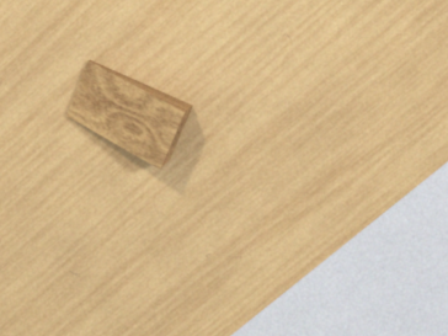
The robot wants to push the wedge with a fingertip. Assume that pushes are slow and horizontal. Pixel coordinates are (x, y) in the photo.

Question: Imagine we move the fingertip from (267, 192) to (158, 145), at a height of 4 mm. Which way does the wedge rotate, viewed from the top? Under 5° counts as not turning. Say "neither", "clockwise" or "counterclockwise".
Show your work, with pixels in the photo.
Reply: In the photo, it goes mostly left.
The center of mass is at (139, 118).
The push's line passes below the center of mass.
Pushing left, below the center of mass, turns it clockwise.
Answer: clockwise
